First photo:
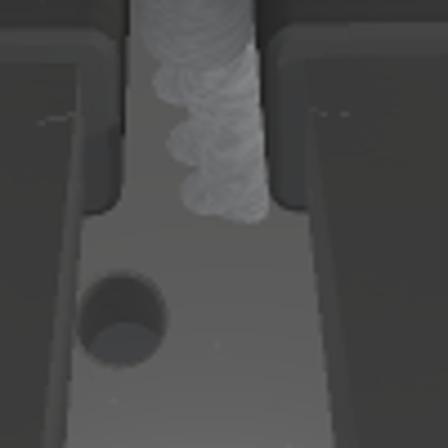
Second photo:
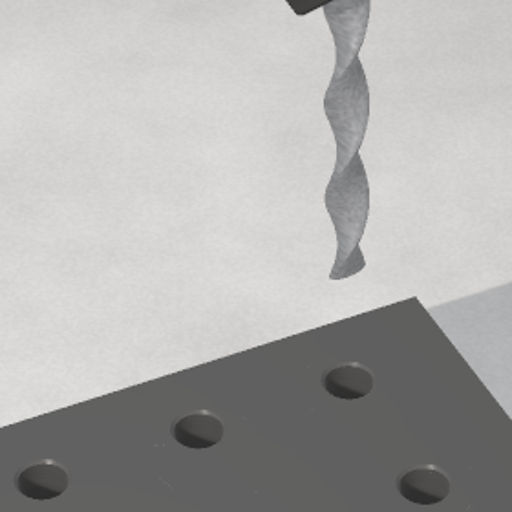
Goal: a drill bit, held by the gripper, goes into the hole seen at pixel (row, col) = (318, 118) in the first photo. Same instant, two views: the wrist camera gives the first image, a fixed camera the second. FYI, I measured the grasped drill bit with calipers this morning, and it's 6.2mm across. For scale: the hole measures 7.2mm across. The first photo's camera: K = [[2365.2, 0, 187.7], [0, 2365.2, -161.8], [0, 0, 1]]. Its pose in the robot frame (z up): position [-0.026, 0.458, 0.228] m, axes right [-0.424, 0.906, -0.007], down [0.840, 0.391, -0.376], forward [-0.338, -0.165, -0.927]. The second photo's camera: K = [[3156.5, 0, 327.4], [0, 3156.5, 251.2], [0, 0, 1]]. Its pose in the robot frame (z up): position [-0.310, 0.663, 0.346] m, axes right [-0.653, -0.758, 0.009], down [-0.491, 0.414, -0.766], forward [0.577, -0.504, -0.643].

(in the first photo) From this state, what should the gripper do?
Tilt the drill bit's upper end 2° right and 2° up in the image, pivoting on its bottom. Move the drill bit 8.6 mm left and 3.1 mm down in the image. Then guide it straight in.
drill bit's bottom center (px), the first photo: (226, 196)
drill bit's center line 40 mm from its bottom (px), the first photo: (202, 49)
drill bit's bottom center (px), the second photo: (347, 270)
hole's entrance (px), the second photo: (348, 380)
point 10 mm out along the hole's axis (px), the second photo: (349, 328)
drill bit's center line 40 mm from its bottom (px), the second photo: (346, 25)
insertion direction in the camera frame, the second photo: [-0.01, 0.77, 0.64]
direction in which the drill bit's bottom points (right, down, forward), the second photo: [0.01, 0.80, 0.60]
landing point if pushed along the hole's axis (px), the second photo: (344, 422)
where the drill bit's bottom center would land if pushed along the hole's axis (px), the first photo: (223, 279)
